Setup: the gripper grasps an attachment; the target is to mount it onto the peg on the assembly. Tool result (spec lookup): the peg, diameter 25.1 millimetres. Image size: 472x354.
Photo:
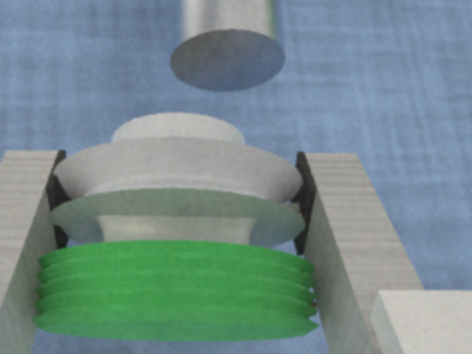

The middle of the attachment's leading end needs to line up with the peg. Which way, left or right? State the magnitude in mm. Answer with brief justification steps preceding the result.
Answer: Leading end at [178, 143], peg at [227, 63]
Gap along the axis ≈ 13.2 mm
Pushed straight on, it lands at [178, 93]
Its miss has a component of 48.2 px left
Scale that way ≈ 4.34 px/mm
Offset = 48.2 / 4.34 = 11.1 mm
Answer: Right, 11.1 mm
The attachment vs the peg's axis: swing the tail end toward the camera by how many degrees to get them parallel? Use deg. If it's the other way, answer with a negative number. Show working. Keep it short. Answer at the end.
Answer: Leading end at [178, 143]
30 mm back along its center line: [175, 270]
If it were straight, that would be at [177, 271]
The difference has a component of 0.7 px toward the camera
At about 0.76 px/mm, that's 0.7 / 0.76 = 0.9 mm
Its tail end leans asin(0.9 / 30) = 2° that way, so its leading end points away from the camera
Answer: -2
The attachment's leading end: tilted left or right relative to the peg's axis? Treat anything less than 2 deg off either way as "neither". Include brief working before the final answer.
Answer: Leading end at [178, 143]
30 mm back along its center line: [175, 270]
If it were straight, that would be at [177, 271]
The difference has a component of 1.4 px left
At about 4.63 px/mm, that's 1.4 / 4.63 = 0.3 mm
Its tail end leans asin(0.3 / 30) = 1° that way, so its leading end points right
Answer: neither
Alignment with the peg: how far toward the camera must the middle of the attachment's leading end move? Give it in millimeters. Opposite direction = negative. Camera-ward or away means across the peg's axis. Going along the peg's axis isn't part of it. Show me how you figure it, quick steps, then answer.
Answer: Leading end at [178, 143], peg at [227, 63]
Gap along the axis ≈ 13.2 mm
Pushed straight on, it lands at [178, 93]
Its miss has a component of 28.7 px away from the camera
Scale that way ≈ 2.22 px/mm
Offset = 28.7 / 2.22 = 12.9 mm
Answer: +12.9
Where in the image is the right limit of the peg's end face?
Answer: [284, 62]
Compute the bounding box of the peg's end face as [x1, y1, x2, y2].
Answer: [170, 29, 285, 91]
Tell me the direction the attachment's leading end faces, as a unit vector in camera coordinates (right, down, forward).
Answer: [0.02, -0.94, 0.34]
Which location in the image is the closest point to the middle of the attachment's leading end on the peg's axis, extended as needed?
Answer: [228, 118]
